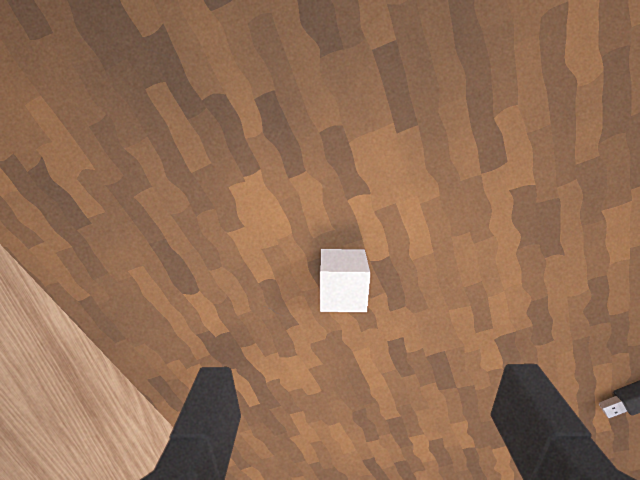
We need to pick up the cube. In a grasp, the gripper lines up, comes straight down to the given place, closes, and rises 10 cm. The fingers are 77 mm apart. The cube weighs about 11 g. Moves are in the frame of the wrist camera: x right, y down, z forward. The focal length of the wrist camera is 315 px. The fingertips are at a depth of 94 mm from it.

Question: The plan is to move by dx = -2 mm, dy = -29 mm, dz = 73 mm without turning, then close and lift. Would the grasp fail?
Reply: No

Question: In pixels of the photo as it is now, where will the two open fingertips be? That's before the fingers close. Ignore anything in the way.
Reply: (268, 272) and (414, 270)
